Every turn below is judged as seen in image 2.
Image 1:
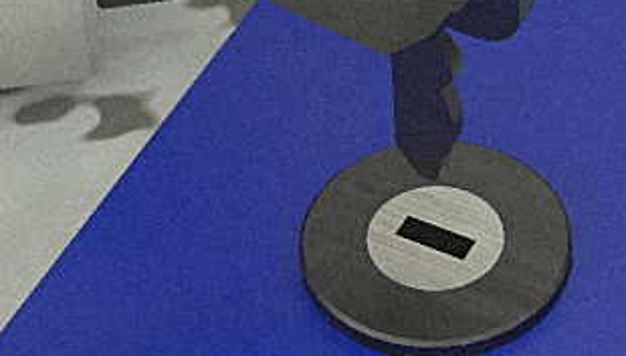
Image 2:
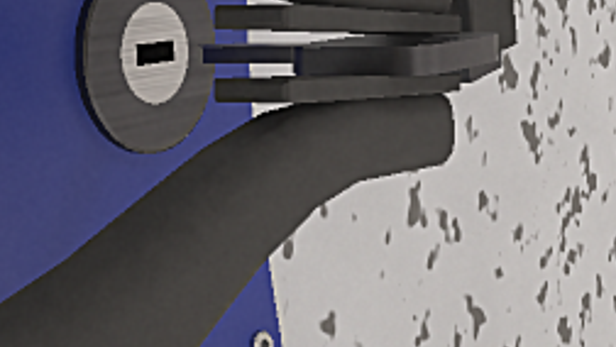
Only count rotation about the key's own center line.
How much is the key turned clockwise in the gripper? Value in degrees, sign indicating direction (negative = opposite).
-5
